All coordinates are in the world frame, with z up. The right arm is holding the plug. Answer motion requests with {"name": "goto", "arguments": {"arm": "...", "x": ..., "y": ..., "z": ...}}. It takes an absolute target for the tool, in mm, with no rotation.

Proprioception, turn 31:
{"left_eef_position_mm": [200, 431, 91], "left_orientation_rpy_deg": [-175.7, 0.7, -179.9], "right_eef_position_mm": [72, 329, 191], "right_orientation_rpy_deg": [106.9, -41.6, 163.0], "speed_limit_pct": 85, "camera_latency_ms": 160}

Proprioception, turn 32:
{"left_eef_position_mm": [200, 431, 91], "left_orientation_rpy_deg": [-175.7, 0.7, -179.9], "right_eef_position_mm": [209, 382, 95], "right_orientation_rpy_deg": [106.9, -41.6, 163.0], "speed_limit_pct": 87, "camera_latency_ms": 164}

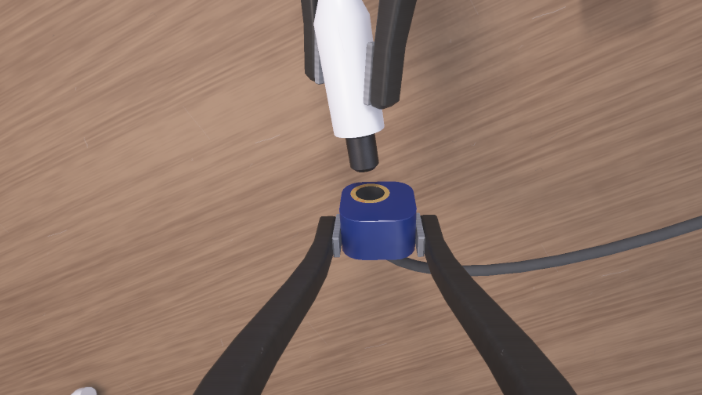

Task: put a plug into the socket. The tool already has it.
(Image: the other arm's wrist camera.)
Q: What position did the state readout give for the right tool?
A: [209, 382, 95]
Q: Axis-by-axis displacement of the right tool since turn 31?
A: [137, 53, -96]
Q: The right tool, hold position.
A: {"name": "goto", "arguments": {"arm": "right", "x": 209, "y": 382, "z": 95}}
